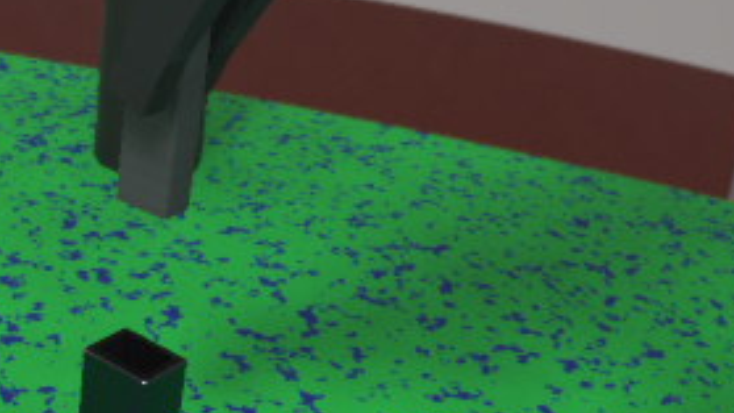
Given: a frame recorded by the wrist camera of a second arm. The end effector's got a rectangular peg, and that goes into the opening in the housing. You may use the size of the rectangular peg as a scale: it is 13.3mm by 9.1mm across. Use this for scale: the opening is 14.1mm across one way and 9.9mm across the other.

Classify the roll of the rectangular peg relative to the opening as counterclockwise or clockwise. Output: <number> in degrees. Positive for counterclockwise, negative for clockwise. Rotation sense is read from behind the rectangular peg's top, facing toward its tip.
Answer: 3

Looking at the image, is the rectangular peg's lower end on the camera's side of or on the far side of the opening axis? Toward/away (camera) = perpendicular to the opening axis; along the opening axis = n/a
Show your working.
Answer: Tip at (152, 203), opening at (135, 353)
Gap along the axis ≈ 33.5 mm
Pushed straight in, it lands at (139, 340)
Its miss has a component of 13.5 px away from the camera
Scale that way ≈ 2.36 px/mm
Offset = 13.5 / 2.36 = 5.7 mm
So: far side

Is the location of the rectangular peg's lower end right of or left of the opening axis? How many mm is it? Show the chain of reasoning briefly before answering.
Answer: Tip at (152, 203), opening at (135, 353)
Gap along the axis ≈ 33.5 mm
Pushed straight in, it lands at (139, 340)
Its miss has a component of 2.6 px right
Scale that way ≈ 4.53 px/mm
Offset = 2.6 / 4.53 = 0.6 mm
So: right, 0.6 mm
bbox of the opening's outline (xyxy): [96, 333, 174, 374]
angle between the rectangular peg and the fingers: 21°
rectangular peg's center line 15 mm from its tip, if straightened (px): (158, 136)
